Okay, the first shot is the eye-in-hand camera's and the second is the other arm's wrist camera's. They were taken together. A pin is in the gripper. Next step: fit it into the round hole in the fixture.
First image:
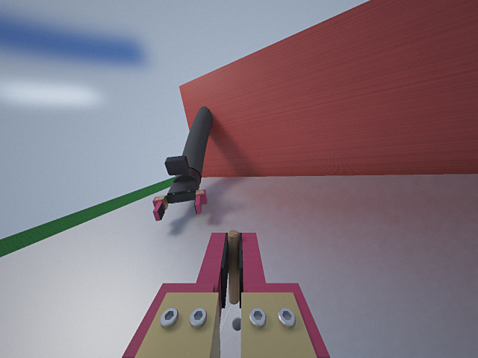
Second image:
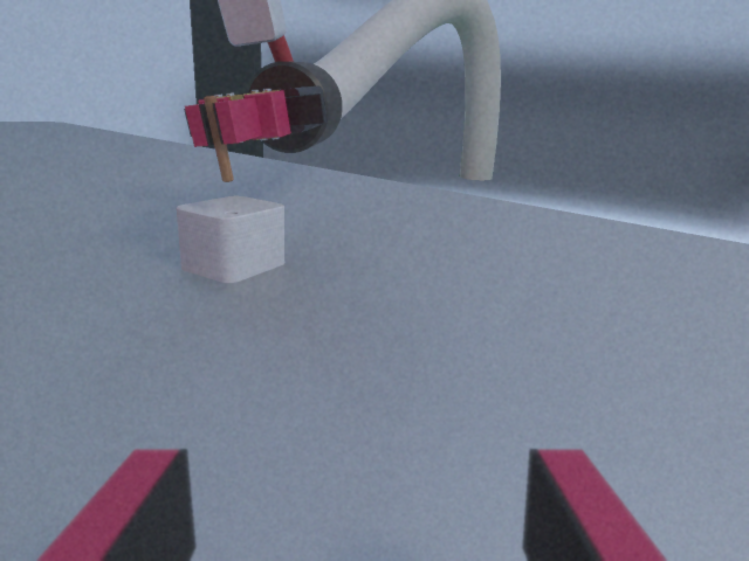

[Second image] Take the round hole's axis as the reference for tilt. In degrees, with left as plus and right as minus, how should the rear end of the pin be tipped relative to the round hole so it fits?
-10°

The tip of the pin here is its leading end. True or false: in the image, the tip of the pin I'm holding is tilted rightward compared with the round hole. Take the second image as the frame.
True

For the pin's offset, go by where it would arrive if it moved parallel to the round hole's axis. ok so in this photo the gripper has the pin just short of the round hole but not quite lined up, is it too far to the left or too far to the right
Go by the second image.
too far to the left

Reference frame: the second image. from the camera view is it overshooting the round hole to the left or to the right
to the left
